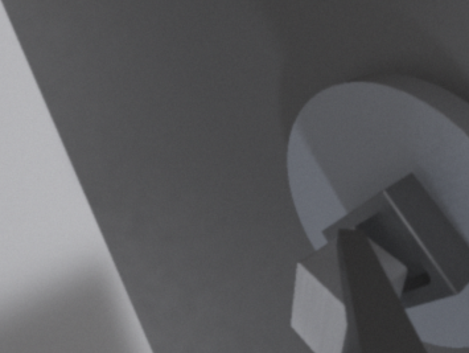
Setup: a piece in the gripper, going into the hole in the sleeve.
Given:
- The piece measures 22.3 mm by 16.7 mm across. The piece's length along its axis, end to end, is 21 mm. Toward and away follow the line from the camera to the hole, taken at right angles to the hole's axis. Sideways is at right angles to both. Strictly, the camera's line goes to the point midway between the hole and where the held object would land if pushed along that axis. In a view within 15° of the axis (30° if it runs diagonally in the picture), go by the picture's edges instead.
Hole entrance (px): [378, 258]
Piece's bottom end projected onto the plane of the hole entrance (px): [381, 268]
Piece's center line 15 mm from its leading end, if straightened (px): [333, 307]
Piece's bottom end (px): [372, 275]
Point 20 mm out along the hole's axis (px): [325, 298]
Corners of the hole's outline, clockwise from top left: [333, 239], [383, 209], [434, 282], [373, 302]
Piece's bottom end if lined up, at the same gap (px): [369, 265]
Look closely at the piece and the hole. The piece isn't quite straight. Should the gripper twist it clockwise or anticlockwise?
clockwise
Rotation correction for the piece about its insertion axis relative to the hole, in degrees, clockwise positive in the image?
+32
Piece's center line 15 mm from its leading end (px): [333, 308]
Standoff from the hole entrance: 3.7 mm
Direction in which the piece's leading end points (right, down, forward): [0.79, -0.25, 0.56]
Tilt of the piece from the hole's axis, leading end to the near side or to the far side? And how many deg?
Near side, 1 degree
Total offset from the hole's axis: 2.8 mm
